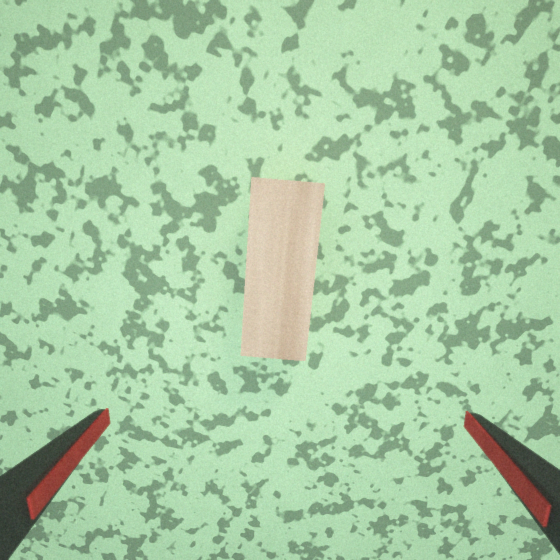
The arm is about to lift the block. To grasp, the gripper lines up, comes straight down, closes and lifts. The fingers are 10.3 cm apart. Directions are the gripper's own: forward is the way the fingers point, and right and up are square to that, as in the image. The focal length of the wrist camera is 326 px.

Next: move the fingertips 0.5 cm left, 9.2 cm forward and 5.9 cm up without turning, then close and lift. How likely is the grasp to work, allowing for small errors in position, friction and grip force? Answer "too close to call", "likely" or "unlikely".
likely

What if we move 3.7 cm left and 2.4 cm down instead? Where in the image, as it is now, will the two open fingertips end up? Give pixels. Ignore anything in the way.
(1, 481) and (332, 486)

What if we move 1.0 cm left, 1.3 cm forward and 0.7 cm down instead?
(103, 410) and (410, 413)

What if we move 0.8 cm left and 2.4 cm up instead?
(70, 339) and (445, 341)

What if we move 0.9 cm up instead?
(106, 388) and (468, 391)

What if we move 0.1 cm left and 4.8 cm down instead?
(126, 544) and (443, 549)

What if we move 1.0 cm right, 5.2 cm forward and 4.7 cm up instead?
(186, 238) and (435, 237)
